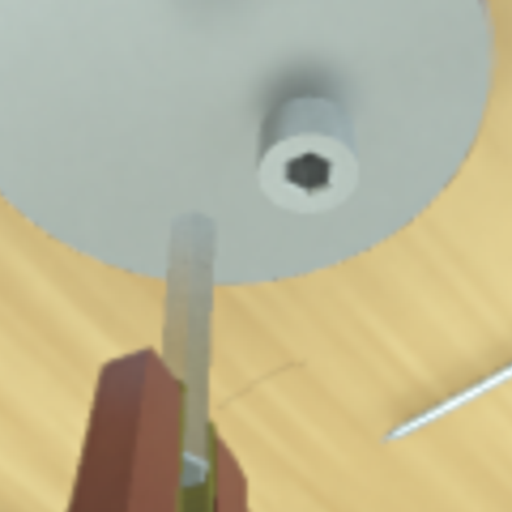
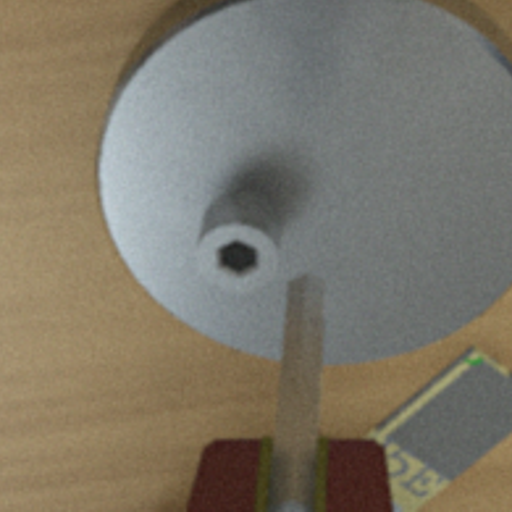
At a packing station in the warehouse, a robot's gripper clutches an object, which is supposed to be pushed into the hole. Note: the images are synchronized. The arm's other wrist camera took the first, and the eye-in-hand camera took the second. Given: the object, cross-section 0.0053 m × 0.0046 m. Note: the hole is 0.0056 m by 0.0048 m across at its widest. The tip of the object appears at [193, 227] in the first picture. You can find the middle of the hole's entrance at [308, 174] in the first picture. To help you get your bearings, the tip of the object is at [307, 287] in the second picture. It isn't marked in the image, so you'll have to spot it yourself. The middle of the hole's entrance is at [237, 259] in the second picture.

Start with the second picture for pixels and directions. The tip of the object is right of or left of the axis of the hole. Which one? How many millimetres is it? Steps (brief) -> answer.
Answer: Tip at [307, 287], hole at [237, 259]
Gap along the axis ≈ 16.1 mm
Pushed straight in, it lands at [312, 206]
Its miss has a component of 69.1 px right
Scale that way ≈ 7.41 px/mm
Offset = 69.1 / 7.41 = 9.3 mm
=> Right, 9.3 mm
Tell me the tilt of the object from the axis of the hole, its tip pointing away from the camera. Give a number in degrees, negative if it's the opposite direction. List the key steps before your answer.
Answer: Tip at [307, 287]
30 mm back along its center line: [293, 488]
If it were straight, that would be at [293, 488]
The difference has a component of 0.0 px towards the camera
At about 7.39 px/mm, that's 0.0 / 7.39 = 0.0 mm
Its tail end leans asin(0.0 / 30) = 0° that way
=> 0
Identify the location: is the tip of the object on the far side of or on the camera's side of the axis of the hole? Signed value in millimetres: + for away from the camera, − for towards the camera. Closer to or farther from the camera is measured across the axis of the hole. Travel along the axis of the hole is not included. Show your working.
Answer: The second picture: tip at [307, 287], hole at [237, 259]
The first picture: tip at [193, 227], hole at [308, 174]
Let g be the gap along the axis, d the offset away from the second picture's camera, and s the offset to the right in the second picture
s ≈ 9.3 mm
In the second picture it looks 2.3 mm out along the axis: 0.63 g + 0.77 d - 0.03 s = 2.3
In the first picture it looks 5.1 mm out along the axis: 0.61 g - 0.23 d - 0.75 s = 5.1
Solving: g = 16.1 mm, d = -9.8 mm
=> -9.8
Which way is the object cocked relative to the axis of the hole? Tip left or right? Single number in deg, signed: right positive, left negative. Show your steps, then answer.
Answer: Tip at [307, 287]
30 mm back along its center line: [293, 488]
If it were straight, that would be at [293, 488]
The difference has a component of 0.0 px right
At about 9.89 px/mm, that's 0.0 / 9.89 = 0.0 mm
Its tail end leans asin(0.0 / 30) = 0° that way
=> 0
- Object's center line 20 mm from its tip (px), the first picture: [185, 362]
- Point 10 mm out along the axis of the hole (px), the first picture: [311, 230]
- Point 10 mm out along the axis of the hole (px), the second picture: [230, 309]
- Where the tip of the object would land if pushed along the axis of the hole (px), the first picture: [198, 135]
